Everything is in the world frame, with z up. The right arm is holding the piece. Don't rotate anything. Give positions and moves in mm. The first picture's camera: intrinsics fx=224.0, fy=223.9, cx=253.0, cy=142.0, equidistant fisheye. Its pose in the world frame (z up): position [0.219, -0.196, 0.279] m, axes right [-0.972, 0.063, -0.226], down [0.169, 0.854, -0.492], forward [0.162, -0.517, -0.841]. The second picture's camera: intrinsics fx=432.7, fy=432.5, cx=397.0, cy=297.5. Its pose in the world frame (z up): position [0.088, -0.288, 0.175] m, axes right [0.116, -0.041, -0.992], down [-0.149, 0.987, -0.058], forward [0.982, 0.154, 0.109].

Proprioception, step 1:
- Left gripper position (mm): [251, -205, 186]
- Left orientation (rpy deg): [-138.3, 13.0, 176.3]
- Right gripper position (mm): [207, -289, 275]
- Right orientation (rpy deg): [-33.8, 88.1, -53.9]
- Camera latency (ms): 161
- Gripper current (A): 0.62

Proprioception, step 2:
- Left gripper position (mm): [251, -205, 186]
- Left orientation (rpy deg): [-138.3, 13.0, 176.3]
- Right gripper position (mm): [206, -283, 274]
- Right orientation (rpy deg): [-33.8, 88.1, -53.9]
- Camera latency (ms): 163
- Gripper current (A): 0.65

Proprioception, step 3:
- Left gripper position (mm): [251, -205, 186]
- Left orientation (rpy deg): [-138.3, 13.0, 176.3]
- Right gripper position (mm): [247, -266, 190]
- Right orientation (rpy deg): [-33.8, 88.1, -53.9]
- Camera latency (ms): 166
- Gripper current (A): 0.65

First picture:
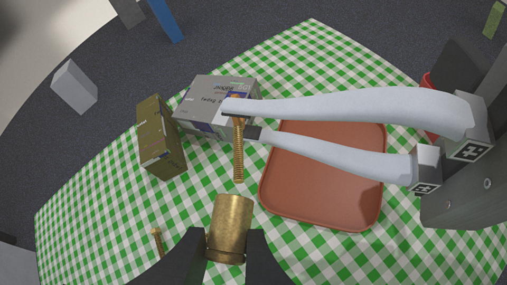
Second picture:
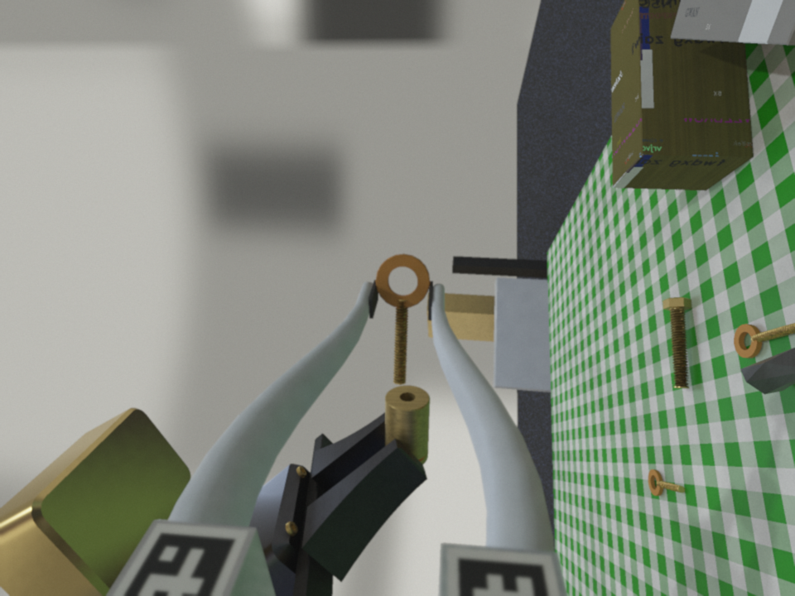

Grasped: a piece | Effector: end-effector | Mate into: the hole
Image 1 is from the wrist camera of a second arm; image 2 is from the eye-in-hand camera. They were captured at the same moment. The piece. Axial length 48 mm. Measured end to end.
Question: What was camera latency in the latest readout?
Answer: 166 ms
